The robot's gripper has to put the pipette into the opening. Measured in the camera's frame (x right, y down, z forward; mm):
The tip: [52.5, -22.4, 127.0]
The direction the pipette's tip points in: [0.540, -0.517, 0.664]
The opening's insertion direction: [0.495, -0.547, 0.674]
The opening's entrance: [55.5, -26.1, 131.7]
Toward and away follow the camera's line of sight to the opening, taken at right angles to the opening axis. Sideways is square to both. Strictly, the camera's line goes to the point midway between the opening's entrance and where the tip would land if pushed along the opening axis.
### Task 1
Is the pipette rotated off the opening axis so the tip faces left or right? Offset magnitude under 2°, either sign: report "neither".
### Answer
right

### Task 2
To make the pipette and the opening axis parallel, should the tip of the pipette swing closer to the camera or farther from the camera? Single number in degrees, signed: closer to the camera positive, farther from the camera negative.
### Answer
0

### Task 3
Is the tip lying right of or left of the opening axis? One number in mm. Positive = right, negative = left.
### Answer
0.3
